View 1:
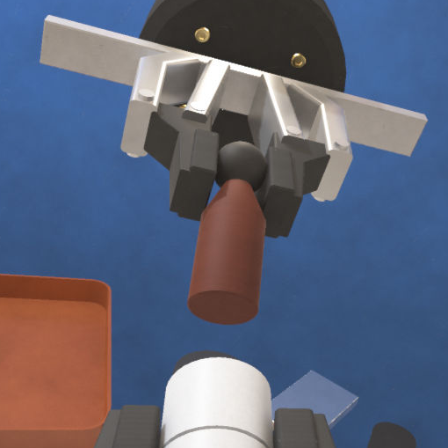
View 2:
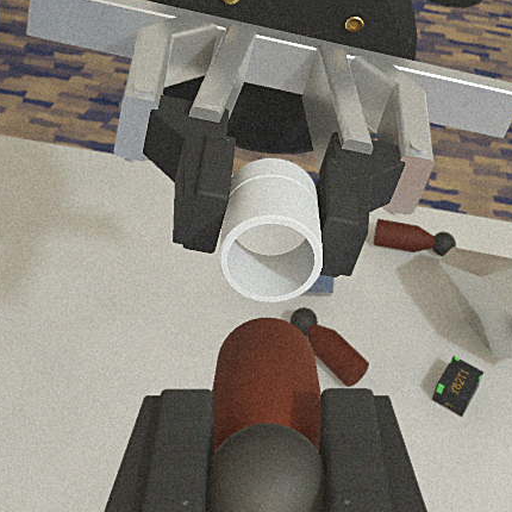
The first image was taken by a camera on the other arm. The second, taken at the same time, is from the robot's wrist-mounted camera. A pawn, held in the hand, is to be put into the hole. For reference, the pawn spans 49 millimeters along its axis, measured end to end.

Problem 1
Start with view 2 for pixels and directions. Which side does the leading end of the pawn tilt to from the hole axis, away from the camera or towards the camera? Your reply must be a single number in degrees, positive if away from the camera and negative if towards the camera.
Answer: 22

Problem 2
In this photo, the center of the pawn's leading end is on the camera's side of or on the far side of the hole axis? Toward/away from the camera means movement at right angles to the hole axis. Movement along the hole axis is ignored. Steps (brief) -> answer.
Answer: View 2: leading end at (266, 365), hole at (271, 260)
View 1: leading end at (222, 309), hole at (218, 393)
Let g be the gap along the axis, d the offset away from view 2's camera, and s the offset to the right in view 2
s ≈ -0.8 mm
In view 2 it looks 17.2 mm out along the axis: 0.57 g + 0.82 d = 17.2
In view 1 it looks 18.4 mm out along the axis: 0.76 g - 0.63 d + 0.15 s = 18.4
Solving: g = 26.5 mm, d = 2.6 mm
Answer: Far side
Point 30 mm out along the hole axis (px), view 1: (222, 290)
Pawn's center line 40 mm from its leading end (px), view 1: (239, 174)
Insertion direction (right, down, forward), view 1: [0.02, 0.52, -0.85]
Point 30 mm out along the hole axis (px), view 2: (271, 368)
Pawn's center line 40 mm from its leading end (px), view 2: (266, 481)
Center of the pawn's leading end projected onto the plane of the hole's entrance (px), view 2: (266, 271)
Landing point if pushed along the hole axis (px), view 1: (219, 402)

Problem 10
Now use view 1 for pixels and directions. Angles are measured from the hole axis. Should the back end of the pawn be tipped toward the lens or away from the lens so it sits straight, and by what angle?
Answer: Away from the lens, 21°
